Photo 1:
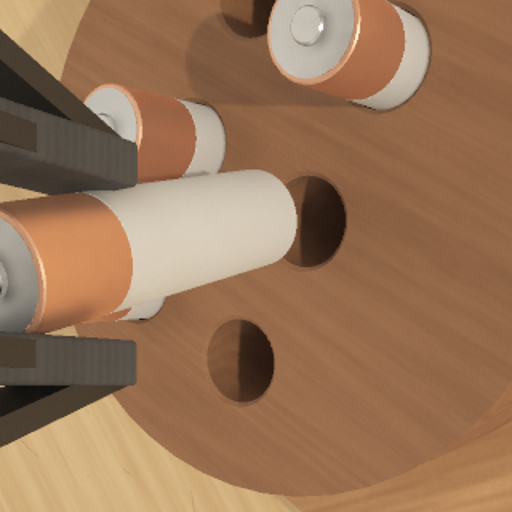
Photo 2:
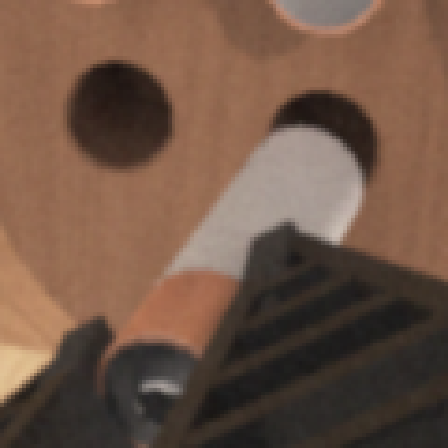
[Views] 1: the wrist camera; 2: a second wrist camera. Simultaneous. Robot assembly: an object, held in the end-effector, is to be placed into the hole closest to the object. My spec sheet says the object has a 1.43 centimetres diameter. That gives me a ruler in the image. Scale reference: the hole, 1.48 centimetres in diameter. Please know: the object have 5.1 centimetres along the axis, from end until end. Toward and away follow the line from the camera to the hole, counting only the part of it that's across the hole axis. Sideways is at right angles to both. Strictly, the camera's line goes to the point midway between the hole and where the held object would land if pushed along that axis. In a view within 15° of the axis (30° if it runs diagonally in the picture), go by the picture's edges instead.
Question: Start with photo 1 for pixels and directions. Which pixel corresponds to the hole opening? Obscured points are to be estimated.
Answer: (304, 221)

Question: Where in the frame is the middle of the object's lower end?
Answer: (257, 217)

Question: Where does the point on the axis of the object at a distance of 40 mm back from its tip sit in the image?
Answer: (63, 260)

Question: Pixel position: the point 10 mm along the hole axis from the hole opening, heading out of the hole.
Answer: (269, 218)

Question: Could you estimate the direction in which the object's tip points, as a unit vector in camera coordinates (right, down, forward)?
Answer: [0.51, -0.28, 0.81]

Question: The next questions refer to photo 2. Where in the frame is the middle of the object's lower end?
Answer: (306, 179)

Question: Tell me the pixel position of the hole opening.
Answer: (321, 146)

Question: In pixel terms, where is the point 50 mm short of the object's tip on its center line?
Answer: (164, 400)

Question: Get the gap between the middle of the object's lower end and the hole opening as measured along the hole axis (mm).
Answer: 13.1 mm

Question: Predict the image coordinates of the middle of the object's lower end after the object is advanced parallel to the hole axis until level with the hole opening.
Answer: (321, 146)

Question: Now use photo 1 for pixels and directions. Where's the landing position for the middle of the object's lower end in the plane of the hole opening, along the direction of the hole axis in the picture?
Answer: (303, 221)

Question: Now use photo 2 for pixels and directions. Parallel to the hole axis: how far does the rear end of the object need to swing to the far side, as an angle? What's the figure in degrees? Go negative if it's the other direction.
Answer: -8.3

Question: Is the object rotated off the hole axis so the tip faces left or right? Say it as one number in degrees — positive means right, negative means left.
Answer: 4.9

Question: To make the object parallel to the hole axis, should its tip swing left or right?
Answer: left

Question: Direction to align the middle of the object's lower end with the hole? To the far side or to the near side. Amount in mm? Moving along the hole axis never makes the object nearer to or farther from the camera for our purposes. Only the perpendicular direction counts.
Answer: 0.0 mm

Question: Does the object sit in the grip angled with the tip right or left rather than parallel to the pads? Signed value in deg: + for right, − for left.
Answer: 16.6
